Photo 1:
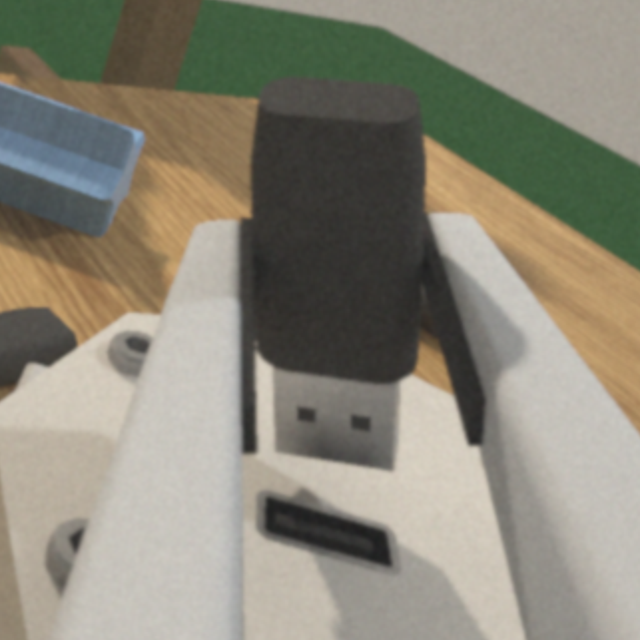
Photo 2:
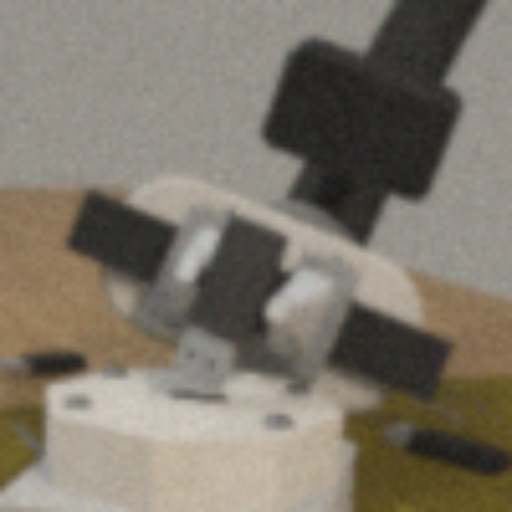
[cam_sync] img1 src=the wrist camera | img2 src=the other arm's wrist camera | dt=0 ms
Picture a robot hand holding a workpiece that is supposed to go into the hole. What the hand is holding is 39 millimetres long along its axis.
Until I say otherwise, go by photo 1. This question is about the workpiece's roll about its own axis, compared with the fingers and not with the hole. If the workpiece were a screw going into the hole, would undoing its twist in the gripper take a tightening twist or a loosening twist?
It would take a loosening twist of 14 degrees.
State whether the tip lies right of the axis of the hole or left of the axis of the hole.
left
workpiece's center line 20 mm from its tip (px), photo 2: (228, 301)
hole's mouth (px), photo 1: (327, 531)
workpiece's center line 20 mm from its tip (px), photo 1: (337, 280)
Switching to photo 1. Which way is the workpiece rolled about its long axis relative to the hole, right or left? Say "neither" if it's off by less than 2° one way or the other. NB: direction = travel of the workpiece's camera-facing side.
left
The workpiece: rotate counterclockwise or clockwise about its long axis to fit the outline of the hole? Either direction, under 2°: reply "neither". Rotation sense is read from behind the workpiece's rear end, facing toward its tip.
counterclockwise
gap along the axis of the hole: 5 mm
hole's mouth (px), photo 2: (198, 396)
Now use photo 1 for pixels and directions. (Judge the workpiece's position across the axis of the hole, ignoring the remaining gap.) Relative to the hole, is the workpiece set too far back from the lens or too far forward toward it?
Too far back from the lens, 6 mm.
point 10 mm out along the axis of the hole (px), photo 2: (200, 354)
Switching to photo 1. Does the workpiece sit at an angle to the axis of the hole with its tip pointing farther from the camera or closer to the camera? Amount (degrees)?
16° farther
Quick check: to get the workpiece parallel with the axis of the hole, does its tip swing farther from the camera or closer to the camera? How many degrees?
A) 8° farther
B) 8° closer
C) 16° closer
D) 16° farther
C
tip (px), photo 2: (194, 382)
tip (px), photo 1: (337, 446)
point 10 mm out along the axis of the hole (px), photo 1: (361, 440)
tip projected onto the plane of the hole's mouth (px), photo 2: (193, 403)
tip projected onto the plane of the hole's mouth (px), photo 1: (322, 487)
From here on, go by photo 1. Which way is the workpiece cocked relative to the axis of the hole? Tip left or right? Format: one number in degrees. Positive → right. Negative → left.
15
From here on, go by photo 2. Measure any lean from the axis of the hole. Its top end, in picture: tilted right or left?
right
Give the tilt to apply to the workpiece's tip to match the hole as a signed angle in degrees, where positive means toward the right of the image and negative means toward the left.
+20°
